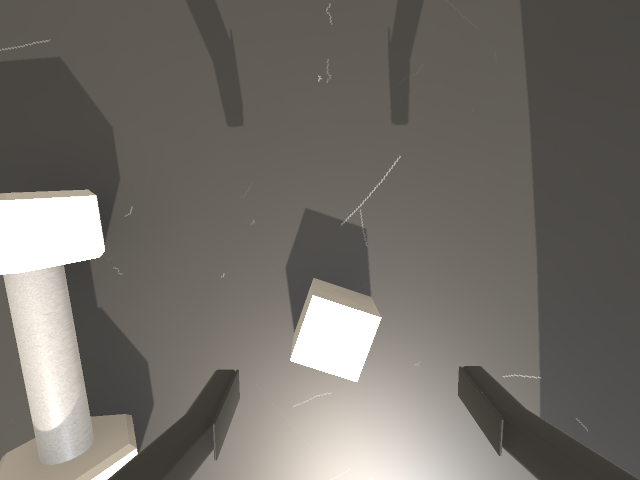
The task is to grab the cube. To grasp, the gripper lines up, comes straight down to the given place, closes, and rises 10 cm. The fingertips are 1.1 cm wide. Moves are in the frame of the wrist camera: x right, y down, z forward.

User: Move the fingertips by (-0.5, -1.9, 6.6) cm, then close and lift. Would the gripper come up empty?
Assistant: Yes

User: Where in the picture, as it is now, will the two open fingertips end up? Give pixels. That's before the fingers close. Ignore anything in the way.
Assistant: (256, 298) and (401, 296)

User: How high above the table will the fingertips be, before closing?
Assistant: 2.2 cm

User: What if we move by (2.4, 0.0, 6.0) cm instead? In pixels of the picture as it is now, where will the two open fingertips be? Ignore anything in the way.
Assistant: (312, 338) and (462, 336)

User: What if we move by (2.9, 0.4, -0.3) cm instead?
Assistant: (324, 398) and (547, 395)

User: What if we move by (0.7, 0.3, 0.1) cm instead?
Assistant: (259, 390) and (476, 387)
